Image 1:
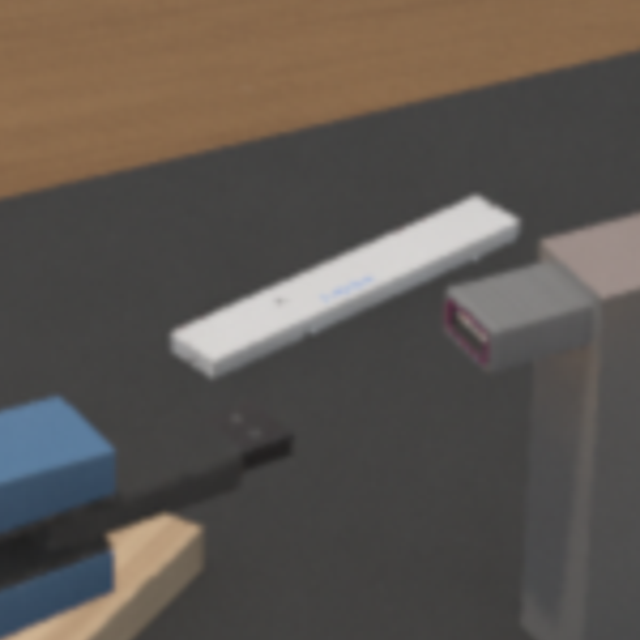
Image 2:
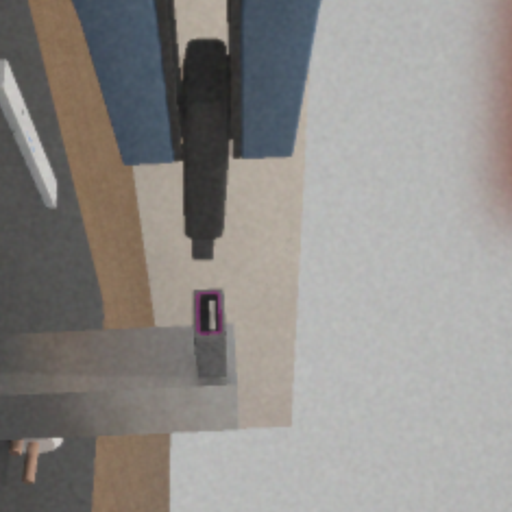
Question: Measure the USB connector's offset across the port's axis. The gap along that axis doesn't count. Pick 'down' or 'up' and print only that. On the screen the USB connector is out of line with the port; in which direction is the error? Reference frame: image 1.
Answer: down
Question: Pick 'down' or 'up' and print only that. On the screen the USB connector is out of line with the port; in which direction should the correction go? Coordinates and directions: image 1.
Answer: up
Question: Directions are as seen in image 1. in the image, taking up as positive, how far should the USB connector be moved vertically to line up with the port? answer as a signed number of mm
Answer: +7 mm
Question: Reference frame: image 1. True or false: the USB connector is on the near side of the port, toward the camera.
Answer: True
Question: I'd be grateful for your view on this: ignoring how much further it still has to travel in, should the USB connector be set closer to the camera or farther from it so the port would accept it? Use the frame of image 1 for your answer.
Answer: farther
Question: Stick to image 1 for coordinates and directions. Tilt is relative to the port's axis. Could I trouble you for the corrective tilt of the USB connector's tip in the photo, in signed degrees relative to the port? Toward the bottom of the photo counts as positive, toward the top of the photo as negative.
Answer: +3°
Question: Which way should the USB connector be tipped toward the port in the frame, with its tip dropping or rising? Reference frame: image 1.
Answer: dropping
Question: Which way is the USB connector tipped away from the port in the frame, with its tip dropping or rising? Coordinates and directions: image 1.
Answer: rising
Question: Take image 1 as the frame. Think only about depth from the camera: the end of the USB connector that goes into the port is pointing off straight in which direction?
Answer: Away from the camera
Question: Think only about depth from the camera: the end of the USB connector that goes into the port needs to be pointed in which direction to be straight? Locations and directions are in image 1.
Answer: Toward the camera
